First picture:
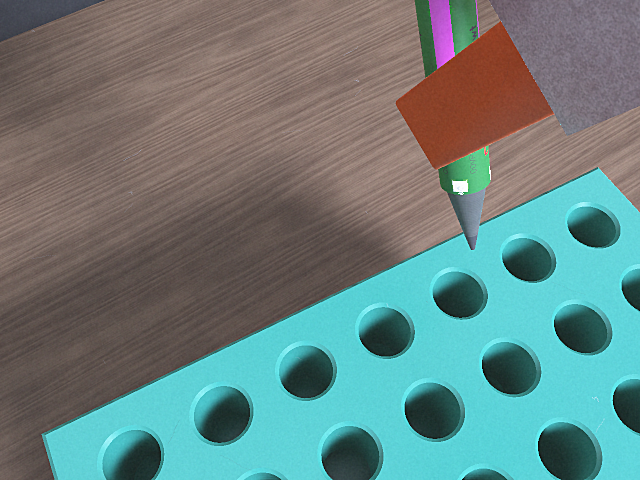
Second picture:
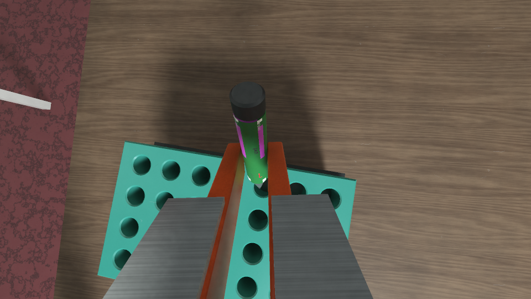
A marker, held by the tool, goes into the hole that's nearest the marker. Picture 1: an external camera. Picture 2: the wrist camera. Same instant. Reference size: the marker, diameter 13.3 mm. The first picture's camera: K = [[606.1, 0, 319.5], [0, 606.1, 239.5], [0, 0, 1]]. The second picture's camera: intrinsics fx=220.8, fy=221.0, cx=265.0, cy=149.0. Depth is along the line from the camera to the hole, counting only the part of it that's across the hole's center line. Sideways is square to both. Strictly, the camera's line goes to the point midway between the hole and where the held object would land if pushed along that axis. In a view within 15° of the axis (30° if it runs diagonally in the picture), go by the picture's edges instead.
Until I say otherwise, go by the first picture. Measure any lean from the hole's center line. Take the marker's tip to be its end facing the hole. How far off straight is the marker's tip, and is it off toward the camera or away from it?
15°, toward the camera

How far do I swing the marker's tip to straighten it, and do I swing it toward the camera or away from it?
15°, away from the camera

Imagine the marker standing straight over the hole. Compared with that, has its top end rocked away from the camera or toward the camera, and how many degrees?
Away from the camera, 15 degrees.

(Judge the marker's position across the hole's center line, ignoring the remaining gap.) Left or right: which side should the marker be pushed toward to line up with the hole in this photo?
right

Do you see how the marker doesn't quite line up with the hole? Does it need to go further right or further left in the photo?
It needs to go further right.

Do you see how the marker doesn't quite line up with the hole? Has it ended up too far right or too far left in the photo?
It's ended up too far left.

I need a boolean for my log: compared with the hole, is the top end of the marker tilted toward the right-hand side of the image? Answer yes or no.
no

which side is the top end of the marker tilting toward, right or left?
left

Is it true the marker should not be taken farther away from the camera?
Yes

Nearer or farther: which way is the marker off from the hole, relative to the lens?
Farther
